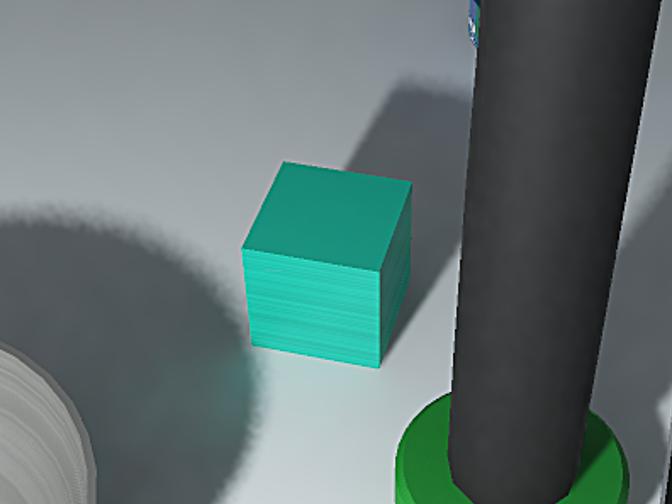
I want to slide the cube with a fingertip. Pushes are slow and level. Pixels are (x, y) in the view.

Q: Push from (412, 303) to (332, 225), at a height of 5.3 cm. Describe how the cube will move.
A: It slides, and turns clockwise by about 5° (seen from above).
